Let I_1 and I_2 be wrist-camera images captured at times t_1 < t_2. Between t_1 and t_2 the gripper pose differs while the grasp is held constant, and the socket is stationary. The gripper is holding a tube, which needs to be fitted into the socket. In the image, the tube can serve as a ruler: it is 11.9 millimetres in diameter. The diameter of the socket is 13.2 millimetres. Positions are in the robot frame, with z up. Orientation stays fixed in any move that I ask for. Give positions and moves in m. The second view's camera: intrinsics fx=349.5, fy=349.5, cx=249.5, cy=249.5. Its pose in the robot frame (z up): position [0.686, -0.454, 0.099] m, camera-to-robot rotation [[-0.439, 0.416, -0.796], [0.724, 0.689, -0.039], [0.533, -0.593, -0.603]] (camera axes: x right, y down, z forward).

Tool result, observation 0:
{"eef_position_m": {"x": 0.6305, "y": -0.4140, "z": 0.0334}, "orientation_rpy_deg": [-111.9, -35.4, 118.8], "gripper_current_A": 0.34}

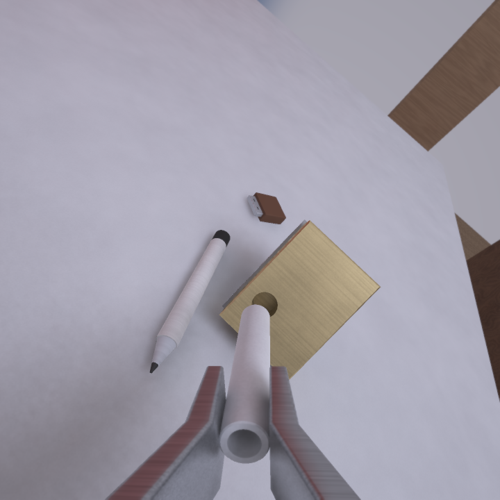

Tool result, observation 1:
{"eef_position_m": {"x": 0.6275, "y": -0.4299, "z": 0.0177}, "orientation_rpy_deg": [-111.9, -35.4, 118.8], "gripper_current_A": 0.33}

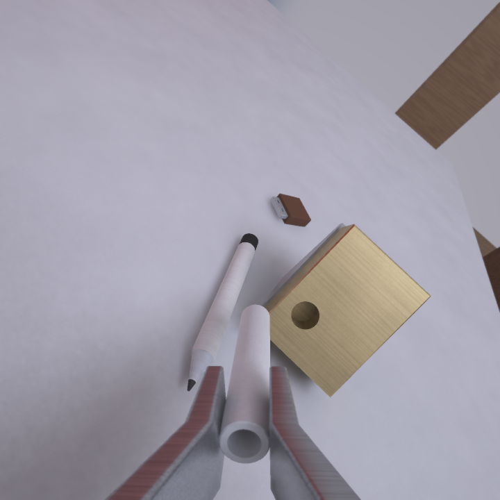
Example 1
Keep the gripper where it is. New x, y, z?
{"x": 0.6275, "y": -0.4299, "z": 0.0177}
